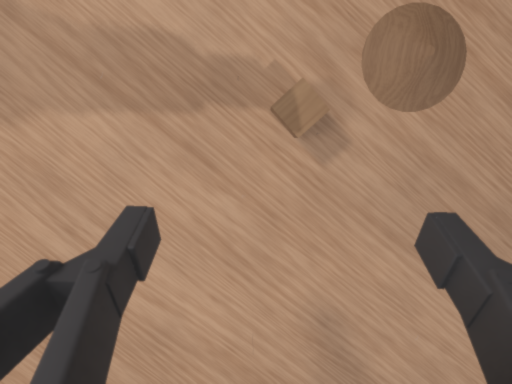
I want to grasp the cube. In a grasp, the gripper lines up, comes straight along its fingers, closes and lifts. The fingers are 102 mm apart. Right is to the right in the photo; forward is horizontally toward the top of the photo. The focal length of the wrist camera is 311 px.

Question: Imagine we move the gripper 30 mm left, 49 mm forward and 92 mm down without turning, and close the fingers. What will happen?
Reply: A finger hits the cube on the way in.

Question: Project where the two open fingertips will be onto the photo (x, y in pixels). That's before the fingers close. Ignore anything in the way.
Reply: [156, 112] and [311, 114]

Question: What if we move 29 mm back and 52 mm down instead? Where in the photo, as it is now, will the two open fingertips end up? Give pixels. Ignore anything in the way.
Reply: [191, 248] and [370, 252]

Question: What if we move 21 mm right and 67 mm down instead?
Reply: [229, 193] and [399, 196]

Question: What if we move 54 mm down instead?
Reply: [190, 197] and [372, 200]
